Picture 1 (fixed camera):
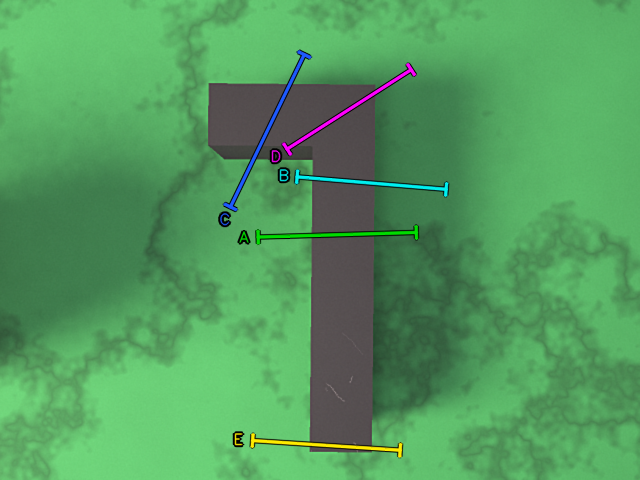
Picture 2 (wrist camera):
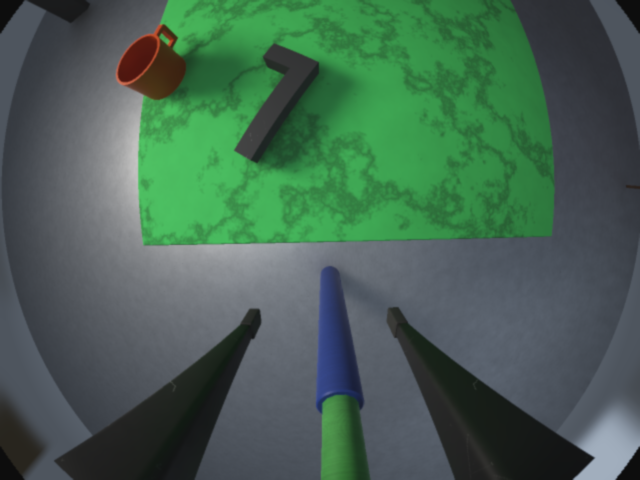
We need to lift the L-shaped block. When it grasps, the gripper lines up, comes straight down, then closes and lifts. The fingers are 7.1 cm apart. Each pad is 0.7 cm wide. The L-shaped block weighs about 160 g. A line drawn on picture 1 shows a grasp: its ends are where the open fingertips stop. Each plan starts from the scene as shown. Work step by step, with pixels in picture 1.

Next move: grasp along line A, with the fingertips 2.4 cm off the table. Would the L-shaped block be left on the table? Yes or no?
Open fingertips: (258, 237) and (416, 232)
Way in: clear.
The fingers overlap it by 0.9 cm from their tips.
Width at the pads: 2.6 cm
Once gripped, the pads press on it head-on.
Weight: about 160 g
Center of mass: (323, 234), 0.8 cm horizontally from the middle of where it's gripped
The pads can hold that.
Answer: No

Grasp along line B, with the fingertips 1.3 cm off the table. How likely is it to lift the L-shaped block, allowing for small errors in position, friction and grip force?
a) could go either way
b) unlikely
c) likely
Open fingertips: (297, 176) and (446, 189)
Way in: clear.
The fingers overlap it by 2.0 cm from their tips.
Width at the pads: 2.6 cm
Once gripped, the pads press on it head-on.
Weight: about 160 g
Center of mass: (323, 234), 2.7 cm horizontally from the middle of where it's gripped
The pads can hold that.
Answer: c
